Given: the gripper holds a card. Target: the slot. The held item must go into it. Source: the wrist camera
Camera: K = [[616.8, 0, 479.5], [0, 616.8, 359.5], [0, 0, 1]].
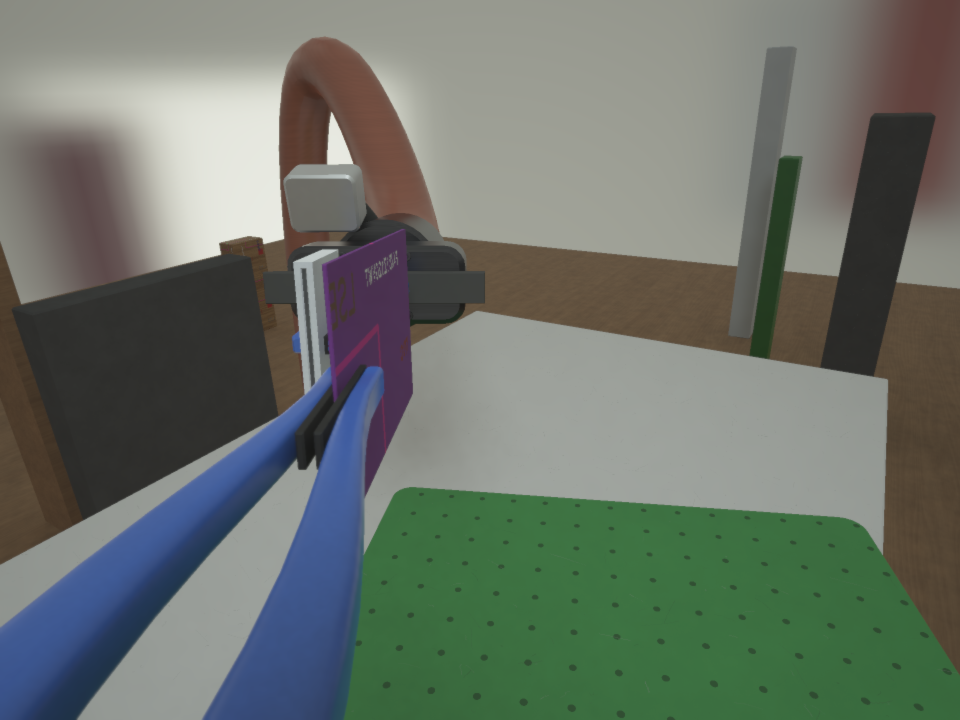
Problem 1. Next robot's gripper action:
Swing the card's back end 2° right, pivoting on its tip. Move the card 33.6 mm left and 13.3 mm toward the bottom of the picture. Then guide it straight in.
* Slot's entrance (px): (310, 351)
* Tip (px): (408, 313)
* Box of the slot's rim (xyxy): [301, 272, 318, 424]
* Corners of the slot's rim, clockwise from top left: (301, 272), (305, 272), (318, 424), (314, 424)
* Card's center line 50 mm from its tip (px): (375, 355)
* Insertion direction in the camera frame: [0.01, -0.28, 0.96]
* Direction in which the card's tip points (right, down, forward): [0.05, -0.28, 0.96]
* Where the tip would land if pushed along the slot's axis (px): (409, 312)
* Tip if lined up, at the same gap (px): (307, 353)
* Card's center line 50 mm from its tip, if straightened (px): (383, 356)
